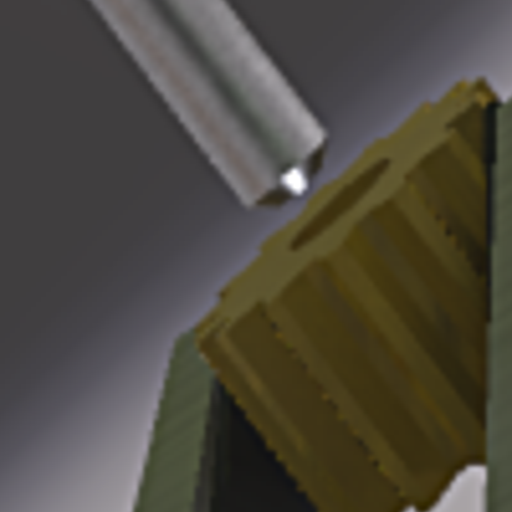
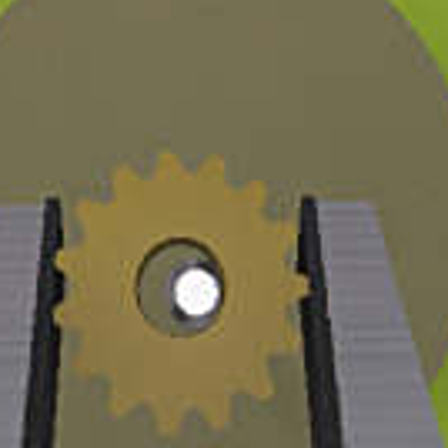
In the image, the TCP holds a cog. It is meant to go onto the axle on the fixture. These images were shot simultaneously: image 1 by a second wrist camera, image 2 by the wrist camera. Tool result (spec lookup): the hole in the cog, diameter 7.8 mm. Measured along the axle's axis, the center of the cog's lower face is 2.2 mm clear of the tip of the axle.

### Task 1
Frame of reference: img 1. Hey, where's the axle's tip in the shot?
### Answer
(299, 186)
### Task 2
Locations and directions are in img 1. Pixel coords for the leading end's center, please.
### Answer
(339, 204)
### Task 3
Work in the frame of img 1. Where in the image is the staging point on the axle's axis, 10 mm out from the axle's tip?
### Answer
(405, 326)
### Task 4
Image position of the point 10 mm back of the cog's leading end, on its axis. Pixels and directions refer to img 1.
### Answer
(447, 345)
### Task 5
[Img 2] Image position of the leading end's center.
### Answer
(180, 291)
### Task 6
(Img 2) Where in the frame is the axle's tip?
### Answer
(196, 292)
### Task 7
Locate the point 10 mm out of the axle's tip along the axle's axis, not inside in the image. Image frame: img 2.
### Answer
(197, 289)
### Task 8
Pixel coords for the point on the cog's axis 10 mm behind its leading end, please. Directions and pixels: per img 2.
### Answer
(180, 287)
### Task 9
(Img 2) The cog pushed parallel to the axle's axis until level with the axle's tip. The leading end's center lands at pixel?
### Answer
(180, 291)
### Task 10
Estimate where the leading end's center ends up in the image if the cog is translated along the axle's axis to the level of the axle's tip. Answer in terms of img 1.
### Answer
(316, 173)
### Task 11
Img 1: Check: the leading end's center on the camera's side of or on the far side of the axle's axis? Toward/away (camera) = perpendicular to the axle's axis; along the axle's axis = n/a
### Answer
Camera's side
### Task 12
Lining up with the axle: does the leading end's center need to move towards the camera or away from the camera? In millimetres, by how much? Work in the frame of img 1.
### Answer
Away, 0.9 mm
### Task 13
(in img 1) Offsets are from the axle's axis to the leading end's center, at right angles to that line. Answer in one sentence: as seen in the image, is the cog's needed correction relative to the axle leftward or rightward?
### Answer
Its needed correction is leftward.
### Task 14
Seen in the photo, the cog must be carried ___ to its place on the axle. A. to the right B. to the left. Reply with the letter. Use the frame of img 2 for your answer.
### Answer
A
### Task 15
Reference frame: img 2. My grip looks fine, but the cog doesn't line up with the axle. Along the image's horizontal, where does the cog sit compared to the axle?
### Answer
To the left of it.
